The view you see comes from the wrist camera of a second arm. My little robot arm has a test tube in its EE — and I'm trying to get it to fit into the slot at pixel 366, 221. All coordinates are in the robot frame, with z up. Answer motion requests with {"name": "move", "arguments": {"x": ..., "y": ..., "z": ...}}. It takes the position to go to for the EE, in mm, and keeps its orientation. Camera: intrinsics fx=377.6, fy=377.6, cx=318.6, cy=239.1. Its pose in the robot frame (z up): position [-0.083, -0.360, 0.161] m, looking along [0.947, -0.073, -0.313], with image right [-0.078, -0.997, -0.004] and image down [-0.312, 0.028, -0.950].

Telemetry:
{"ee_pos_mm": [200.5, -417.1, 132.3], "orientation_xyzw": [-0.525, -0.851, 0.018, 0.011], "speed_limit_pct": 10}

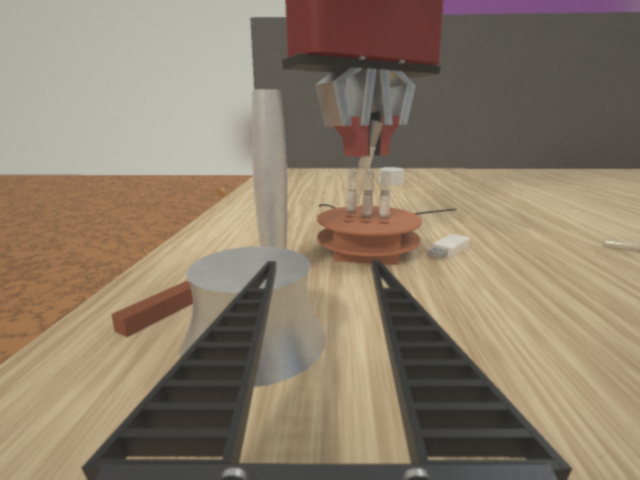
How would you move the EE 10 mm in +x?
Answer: {"name": "move", "arguments": {"x": 210.5, "y": -417.1, "z": 132.3}}
